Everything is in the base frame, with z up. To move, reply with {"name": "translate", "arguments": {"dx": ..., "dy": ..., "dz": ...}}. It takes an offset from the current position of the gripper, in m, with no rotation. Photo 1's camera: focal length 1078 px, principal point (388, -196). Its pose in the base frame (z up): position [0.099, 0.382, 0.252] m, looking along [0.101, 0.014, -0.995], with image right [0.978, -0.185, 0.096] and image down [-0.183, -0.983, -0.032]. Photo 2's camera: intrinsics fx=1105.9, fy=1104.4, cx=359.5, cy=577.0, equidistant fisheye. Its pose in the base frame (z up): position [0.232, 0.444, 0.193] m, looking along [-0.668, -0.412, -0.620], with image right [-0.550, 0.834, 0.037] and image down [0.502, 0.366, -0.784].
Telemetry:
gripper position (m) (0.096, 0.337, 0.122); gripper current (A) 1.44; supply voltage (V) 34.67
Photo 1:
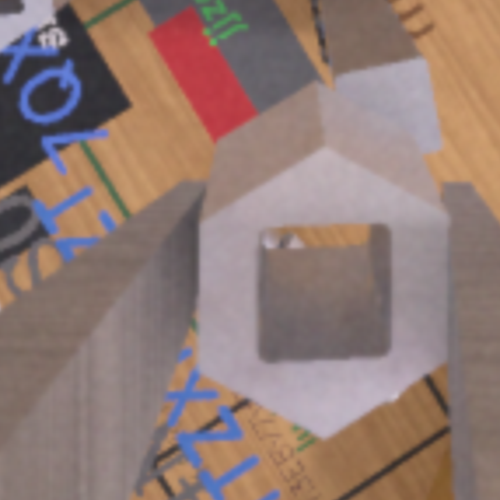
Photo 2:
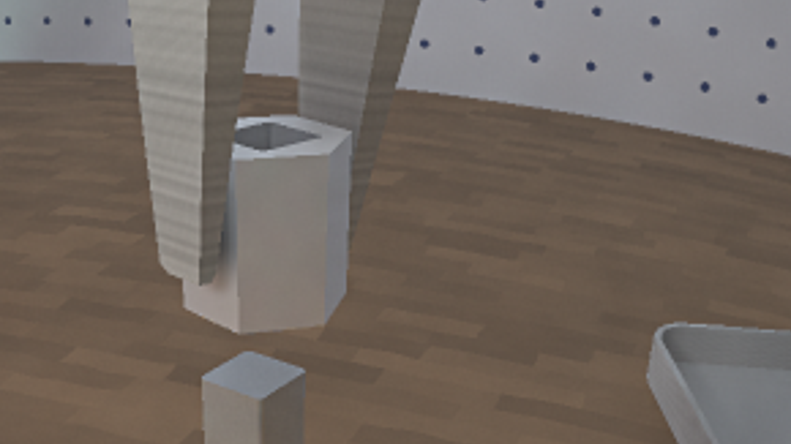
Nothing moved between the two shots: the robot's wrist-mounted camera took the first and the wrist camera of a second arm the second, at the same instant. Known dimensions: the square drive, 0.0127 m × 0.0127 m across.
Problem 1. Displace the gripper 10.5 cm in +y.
{"name": "translate", "arguments": {"dx": 0.000, "dy": 0.105, "dz": 0.000}}
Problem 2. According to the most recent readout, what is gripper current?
1.44 A
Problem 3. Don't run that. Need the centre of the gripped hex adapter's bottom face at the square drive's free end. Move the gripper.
{"name": "translate", "arguments": {"dx": 0.011, "dy": 0.006, "dz": -0.008}}
